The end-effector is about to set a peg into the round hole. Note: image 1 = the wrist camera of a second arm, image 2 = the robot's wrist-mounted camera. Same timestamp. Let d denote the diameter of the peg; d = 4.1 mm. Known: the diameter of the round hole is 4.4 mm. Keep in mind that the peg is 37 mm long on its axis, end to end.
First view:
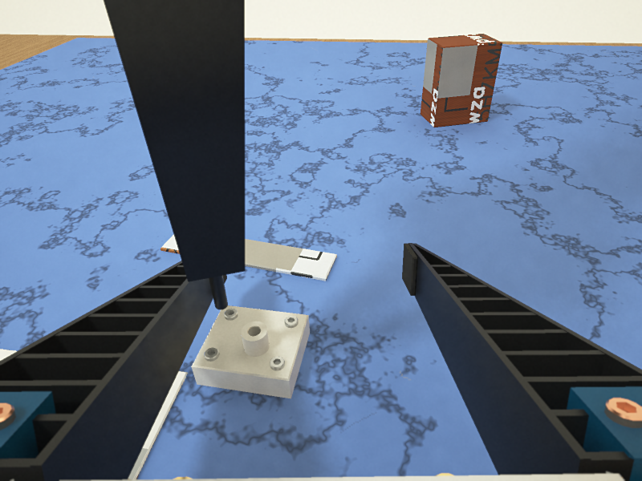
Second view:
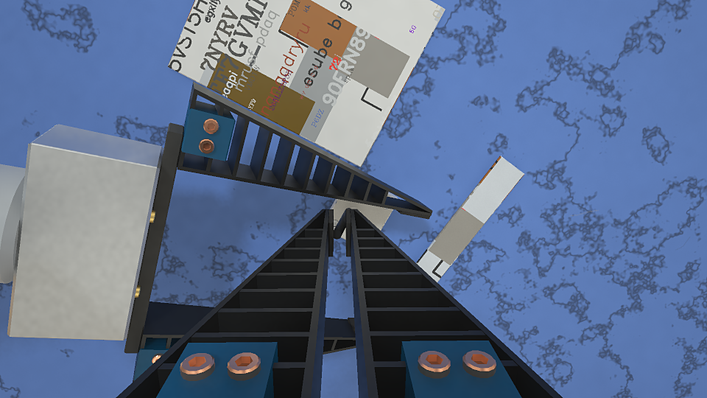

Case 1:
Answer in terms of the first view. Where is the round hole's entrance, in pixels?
(254, 330)
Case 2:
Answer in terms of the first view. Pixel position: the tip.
(221, 304)
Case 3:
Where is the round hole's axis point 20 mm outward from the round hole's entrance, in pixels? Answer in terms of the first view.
(247, 289)
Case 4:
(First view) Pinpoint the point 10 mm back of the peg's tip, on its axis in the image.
(217, 284)
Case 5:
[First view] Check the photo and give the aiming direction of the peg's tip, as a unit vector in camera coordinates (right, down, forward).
[-0.04, 0.71, 0.70]
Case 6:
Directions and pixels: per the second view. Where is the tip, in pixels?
(348, 211)
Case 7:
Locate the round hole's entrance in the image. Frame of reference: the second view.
(353, 218)
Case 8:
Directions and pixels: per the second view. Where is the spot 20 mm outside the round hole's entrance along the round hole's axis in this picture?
(354, 229)
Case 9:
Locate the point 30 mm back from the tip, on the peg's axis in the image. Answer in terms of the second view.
(339, 229)
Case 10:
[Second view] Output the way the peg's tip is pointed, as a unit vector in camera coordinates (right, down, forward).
[0.13, -0.24, 0.96]
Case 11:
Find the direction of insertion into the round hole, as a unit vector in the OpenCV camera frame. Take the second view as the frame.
[-0.02, -0.23, 0.97]
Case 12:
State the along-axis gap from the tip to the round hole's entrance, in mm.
19 mm
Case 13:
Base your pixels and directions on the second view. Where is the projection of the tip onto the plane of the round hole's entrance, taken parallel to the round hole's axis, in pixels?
(348, 203)
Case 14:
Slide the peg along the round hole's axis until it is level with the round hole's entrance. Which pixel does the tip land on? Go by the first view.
(230, 343)
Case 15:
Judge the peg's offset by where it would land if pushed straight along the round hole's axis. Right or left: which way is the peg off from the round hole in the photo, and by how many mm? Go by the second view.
Left, 3 mm
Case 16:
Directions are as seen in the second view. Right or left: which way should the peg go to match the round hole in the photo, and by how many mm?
Right, 3 mm
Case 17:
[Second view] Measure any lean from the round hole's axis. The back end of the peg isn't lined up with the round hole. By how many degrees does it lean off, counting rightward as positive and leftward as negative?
-9°
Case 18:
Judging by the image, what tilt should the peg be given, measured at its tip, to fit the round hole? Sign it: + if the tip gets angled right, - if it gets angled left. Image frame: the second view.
-9°
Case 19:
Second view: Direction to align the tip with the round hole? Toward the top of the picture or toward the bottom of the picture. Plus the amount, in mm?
down, 9 mm
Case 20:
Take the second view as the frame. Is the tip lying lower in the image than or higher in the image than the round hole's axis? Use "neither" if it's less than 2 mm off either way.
higher
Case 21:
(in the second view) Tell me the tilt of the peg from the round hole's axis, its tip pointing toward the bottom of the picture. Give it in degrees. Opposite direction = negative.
-1
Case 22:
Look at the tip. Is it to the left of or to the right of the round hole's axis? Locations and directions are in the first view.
left
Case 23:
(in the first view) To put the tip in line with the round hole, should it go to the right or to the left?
right
